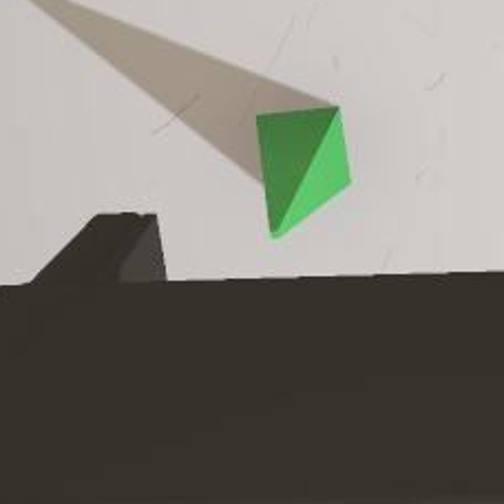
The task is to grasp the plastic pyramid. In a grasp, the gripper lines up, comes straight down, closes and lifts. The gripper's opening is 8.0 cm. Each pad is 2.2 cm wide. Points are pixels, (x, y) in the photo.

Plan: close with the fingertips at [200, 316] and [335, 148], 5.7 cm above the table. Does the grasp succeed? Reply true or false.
true
